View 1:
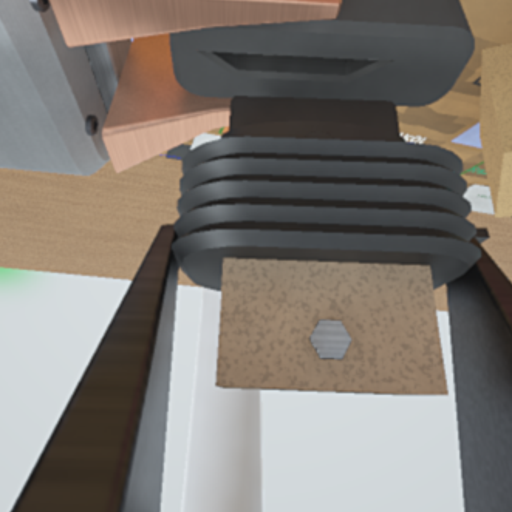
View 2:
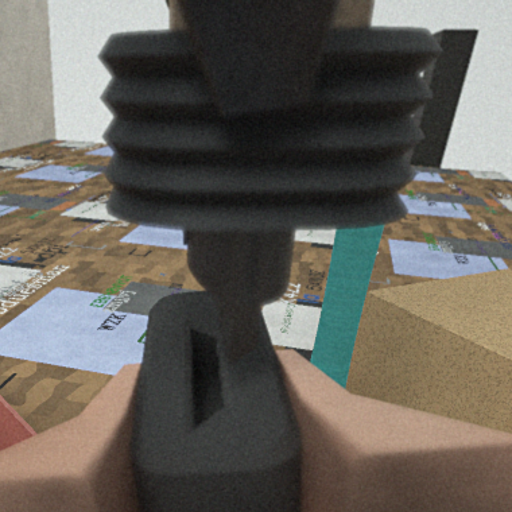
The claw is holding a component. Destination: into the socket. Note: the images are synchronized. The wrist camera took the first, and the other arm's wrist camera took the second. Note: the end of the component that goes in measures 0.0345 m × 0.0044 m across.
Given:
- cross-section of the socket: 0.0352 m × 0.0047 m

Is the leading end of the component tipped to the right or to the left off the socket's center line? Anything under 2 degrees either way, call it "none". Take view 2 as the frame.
left

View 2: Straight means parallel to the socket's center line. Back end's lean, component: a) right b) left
a

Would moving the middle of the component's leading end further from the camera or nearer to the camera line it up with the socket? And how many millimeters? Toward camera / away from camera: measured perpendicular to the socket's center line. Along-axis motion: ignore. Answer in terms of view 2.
nearer, 4.4 mm

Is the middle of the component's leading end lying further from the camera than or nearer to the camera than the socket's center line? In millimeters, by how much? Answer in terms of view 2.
further, 4.4 mm

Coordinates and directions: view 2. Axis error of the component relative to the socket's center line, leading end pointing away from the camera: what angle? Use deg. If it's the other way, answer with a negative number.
0

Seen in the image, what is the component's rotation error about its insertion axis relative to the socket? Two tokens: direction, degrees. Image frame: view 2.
anticlockwise 2

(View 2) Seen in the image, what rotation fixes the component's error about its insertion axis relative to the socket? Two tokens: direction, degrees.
clockwise 2
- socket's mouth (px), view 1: x=294, y=67
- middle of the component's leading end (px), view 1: x=311, y=104
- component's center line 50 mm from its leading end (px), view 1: x=319, y=353
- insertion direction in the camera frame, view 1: [0.02, -0.85, 0.53]
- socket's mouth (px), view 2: x=205, y=364
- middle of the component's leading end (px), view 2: x=231, y=318
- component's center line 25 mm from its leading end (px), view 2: x=242, y=147
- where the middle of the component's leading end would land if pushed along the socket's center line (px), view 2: x=233, y=349
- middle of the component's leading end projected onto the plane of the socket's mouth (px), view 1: x=310, y=85
